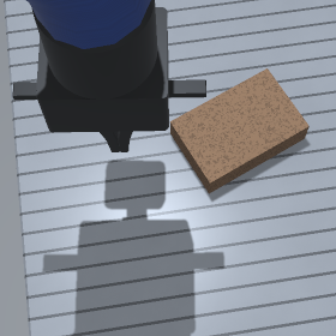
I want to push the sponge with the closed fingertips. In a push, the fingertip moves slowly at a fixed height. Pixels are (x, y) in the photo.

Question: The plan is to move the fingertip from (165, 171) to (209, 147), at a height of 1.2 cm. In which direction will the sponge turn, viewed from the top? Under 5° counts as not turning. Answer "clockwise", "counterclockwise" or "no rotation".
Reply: no rotation
